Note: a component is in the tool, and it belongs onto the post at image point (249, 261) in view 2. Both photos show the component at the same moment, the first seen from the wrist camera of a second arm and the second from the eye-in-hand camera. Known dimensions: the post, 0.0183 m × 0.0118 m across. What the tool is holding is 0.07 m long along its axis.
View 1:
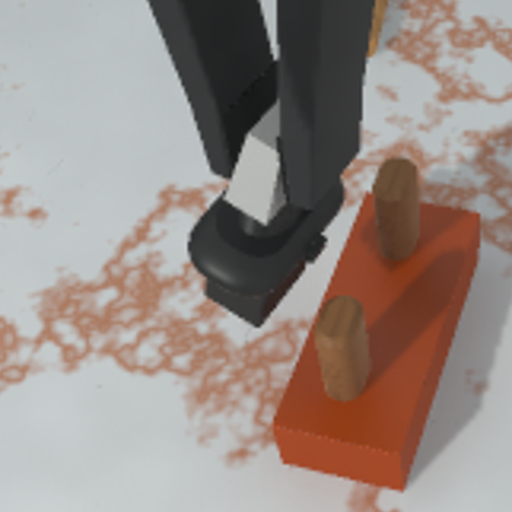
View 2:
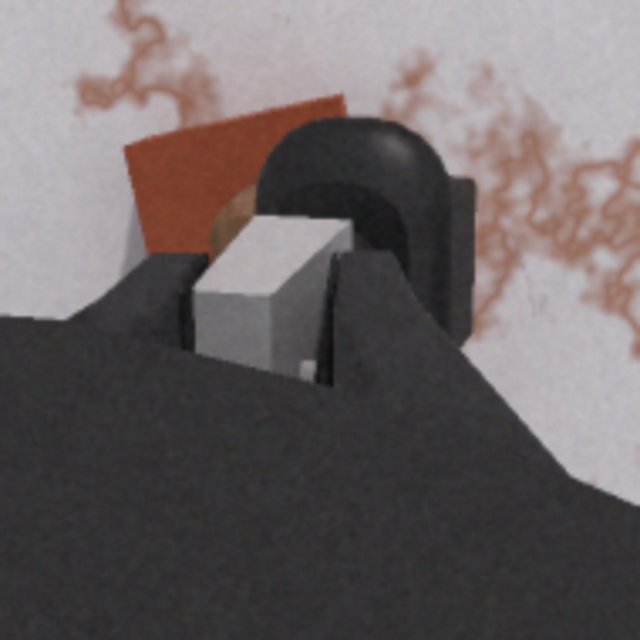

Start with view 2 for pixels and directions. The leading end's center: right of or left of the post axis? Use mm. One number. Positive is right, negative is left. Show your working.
Leading end at (415, 255), post at (249, 261)
Gap along the axis ≈ 3.3 mm
Pushed straight on, it lands at (415, 251)
Its miss has a component of 166.0 px right
Scale that way ≈ 6.48 px/mm
Offset = 166.0 / 6.48 = 25.6 mm
Answer: +25.6
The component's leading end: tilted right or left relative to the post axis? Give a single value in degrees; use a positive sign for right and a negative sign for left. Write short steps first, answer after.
Leading end at (415, 255)
50 mm back along its center line: (300, 343)
If it were straight, that would be at (424, 323)
The difference has a component of 124.8 px left
At about 8.67 px/mm, that's 124.8 / 8.67 = 14.4 mm
Its back end leans asin(14.4 / 50) = 17° that way, so its leading end points right
Answer: +17
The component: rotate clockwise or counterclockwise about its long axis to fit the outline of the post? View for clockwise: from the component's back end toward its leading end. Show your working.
Across its leading end, its midline runs from (414, 334) to (416, 173)
Matched to the post, that would run from (431, 334) to (399, 174)
So it's rolled about 13° clockwise
Answer: Counterclockwise
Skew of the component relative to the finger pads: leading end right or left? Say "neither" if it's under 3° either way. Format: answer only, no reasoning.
Right
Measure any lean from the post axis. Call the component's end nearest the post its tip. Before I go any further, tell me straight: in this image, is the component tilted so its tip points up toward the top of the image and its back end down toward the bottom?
Yes
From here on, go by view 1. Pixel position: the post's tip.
(338, 317)
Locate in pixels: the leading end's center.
(255, 281)
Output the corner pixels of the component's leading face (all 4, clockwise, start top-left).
(251, 235), (306, 268), (258, 330), (201, 294)
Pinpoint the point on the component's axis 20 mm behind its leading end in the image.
(263, 241)
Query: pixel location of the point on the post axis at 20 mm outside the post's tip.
(330, 272)
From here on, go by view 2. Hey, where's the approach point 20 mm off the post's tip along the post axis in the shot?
(234, 284)
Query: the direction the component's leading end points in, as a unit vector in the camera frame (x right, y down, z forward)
[0.20, -0.31, 0.93]
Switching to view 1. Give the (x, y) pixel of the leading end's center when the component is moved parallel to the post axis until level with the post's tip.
(257, 288)
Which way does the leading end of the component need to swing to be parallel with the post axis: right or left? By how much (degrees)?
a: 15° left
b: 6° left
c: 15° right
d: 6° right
c
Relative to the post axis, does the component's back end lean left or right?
Right
